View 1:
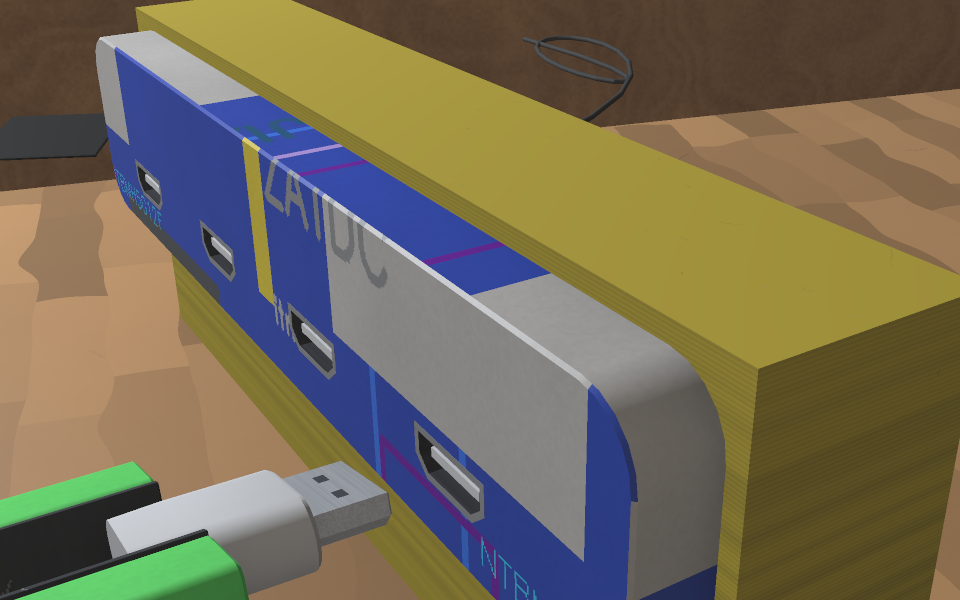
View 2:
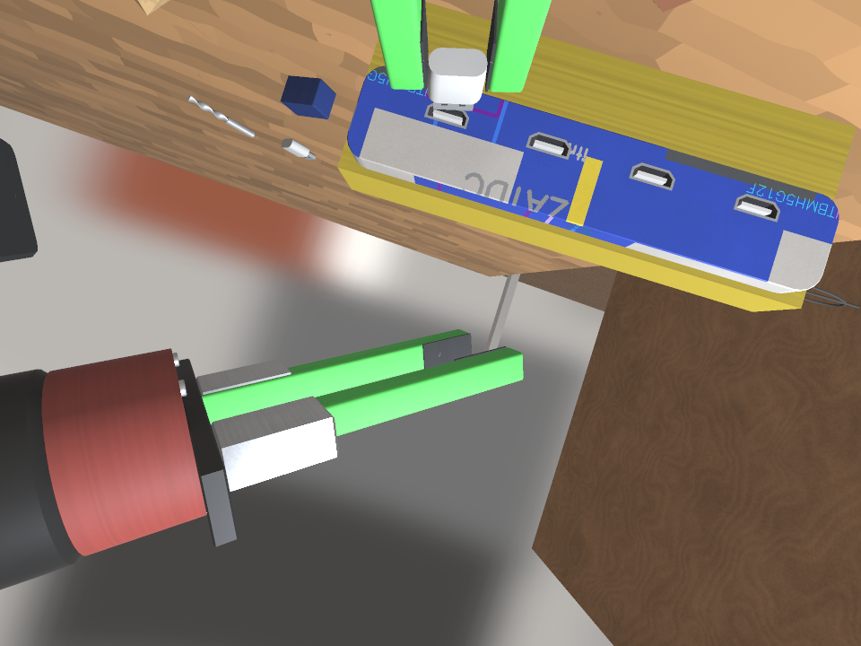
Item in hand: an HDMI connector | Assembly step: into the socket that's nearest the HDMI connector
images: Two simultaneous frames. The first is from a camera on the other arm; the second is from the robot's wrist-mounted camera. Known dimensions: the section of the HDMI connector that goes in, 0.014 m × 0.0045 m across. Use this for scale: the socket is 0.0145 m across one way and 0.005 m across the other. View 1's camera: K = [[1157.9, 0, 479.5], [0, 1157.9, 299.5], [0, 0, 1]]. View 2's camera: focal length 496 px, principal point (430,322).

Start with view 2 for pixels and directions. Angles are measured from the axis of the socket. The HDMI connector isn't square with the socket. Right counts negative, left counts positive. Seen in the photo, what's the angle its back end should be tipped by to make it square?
2.0°
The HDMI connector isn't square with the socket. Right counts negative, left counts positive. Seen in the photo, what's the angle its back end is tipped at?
-2.0°
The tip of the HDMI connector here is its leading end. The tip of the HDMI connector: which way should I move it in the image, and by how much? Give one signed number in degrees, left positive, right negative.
-2.0°
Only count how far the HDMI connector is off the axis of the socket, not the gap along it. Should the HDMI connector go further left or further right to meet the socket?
left
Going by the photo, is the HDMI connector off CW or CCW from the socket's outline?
It's off 15.0° CCW.
